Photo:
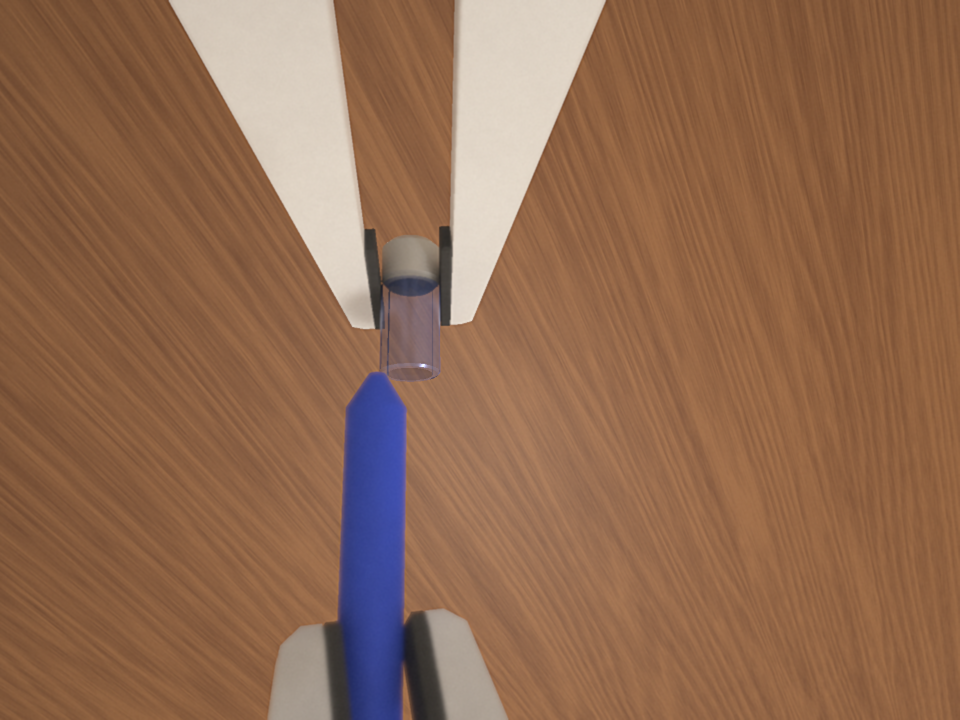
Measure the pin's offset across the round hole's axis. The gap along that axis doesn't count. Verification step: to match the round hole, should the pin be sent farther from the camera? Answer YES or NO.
YES
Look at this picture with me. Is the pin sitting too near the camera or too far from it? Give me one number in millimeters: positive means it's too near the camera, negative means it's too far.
+34.3 mm
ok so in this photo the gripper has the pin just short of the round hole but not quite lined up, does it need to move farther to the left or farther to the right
farther to the right
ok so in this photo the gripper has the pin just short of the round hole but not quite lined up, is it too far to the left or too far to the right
too far to the left
